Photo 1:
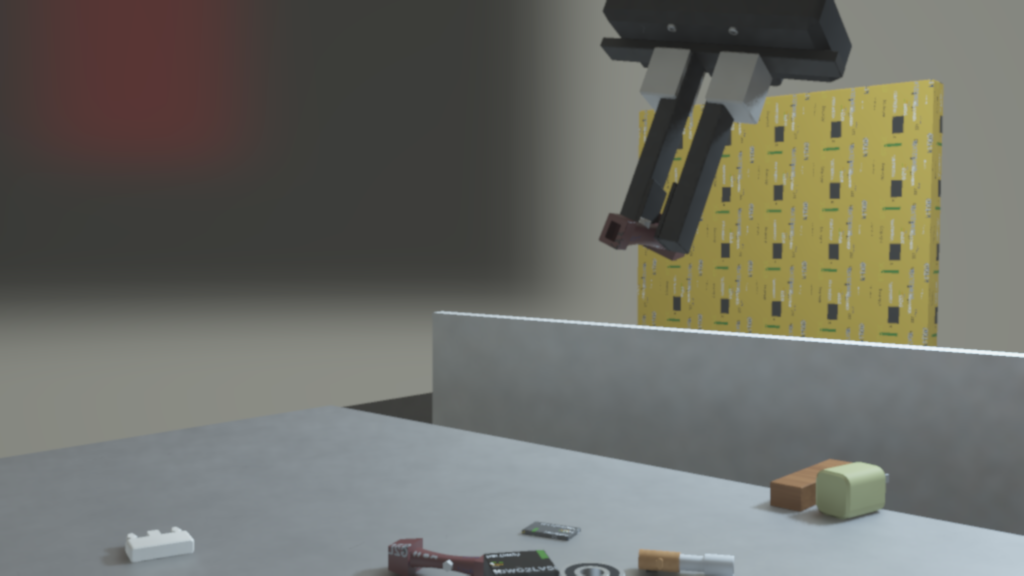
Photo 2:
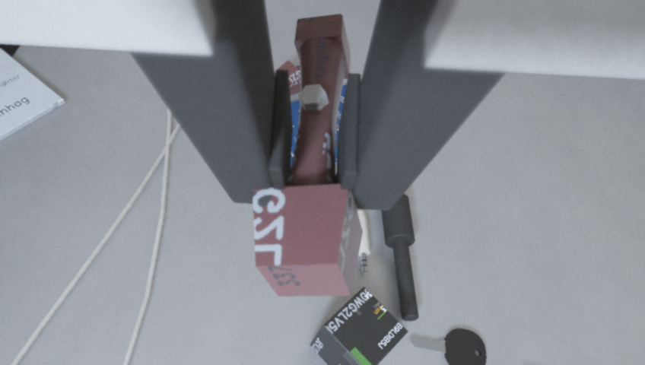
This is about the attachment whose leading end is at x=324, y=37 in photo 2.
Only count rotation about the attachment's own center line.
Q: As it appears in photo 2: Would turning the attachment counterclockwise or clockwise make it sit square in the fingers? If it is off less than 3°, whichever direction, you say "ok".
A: Clockwise
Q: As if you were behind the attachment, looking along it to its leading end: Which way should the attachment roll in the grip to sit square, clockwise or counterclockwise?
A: Clockwise
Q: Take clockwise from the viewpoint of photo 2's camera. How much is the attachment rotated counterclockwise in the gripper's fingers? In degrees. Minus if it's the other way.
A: 14
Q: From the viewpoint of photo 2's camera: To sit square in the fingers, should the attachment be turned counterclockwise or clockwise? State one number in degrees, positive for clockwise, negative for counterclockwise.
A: 14
